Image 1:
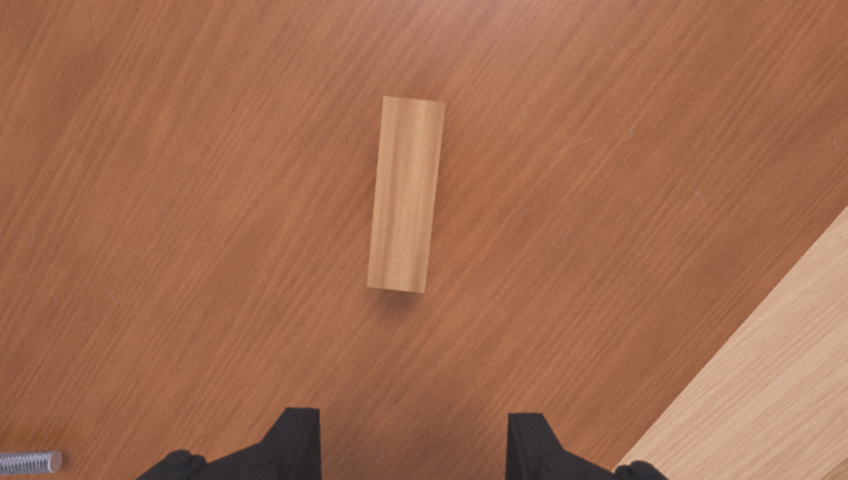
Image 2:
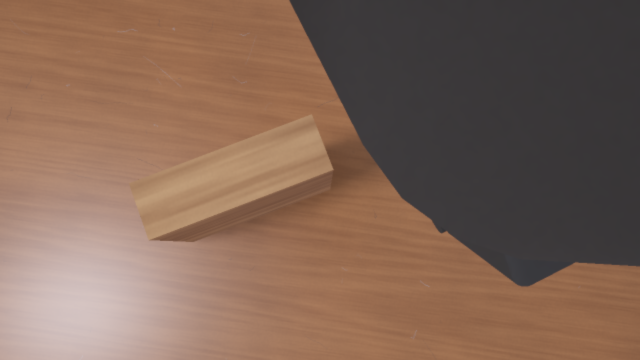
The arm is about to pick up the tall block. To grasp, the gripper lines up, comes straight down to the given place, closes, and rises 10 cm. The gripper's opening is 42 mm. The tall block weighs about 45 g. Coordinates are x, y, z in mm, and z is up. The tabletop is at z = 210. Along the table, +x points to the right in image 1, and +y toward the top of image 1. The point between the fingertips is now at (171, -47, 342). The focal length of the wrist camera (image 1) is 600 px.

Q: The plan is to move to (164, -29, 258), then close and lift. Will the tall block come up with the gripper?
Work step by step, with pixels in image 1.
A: Open fingertips: (344, 268) and (461, 270)
Their height above the table: 48 mm
Way in: clear.
The fingers overlap it by 16 mm from their tips.
Width at the pads: 19 mm
Once gripped, the pads press on it head-on.
Weight: about 45 g
Center of mass: (409, 184), 26 mm horizontally from the middle of where it's gripped
The pads can hold that.
Answer: Yes

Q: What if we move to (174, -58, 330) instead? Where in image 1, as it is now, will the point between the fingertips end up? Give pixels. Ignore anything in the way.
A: (428, 465)

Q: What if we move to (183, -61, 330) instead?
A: (464, 474)

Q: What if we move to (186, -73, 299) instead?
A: (466, 447)

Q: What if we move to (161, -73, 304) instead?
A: (383, 456)

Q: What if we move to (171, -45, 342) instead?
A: (413, 444)
